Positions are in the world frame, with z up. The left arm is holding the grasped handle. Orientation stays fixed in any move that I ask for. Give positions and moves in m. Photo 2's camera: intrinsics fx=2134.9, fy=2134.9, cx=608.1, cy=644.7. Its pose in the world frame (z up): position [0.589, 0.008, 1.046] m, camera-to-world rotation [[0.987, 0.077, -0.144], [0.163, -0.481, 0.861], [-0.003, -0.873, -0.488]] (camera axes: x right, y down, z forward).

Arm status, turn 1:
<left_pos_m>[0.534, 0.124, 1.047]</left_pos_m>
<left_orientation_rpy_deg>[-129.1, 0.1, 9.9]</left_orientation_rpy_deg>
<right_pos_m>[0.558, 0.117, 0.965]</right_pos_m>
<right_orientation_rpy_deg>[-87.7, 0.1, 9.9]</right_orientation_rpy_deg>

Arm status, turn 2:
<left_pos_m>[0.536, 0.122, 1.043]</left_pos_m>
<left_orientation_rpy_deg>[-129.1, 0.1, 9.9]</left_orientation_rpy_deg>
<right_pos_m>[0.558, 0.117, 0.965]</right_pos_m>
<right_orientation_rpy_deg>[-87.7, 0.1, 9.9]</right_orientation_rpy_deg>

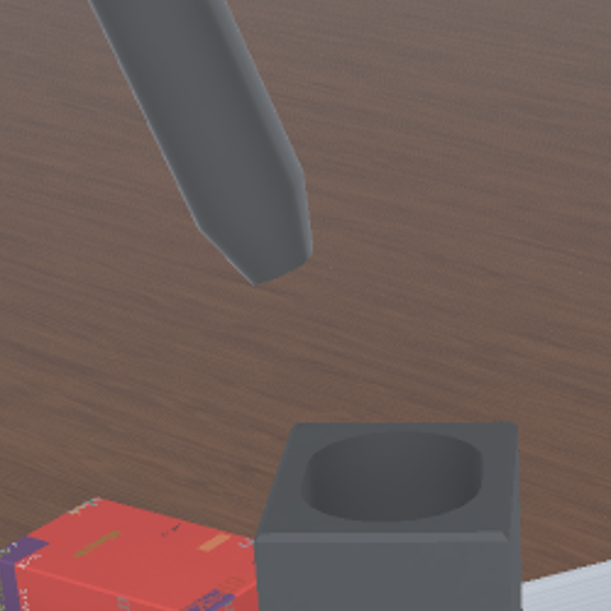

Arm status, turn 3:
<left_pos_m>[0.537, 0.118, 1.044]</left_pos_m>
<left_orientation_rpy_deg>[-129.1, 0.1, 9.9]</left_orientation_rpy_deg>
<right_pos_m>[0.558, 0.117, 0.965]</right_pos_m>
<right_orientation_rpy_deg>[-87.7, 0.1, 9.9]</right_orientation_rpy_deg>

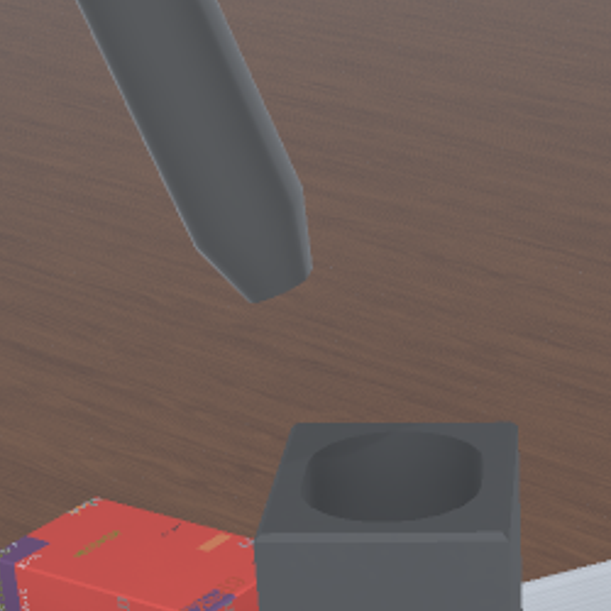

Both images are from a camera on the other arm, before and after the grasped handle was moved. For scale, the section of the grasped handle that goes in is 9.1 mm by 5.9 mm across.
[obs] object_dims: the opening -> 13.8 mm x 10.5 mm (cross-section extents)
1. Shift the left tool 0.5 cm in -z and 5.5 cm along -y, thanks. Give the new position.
[0.537, 0.063, 1.039]
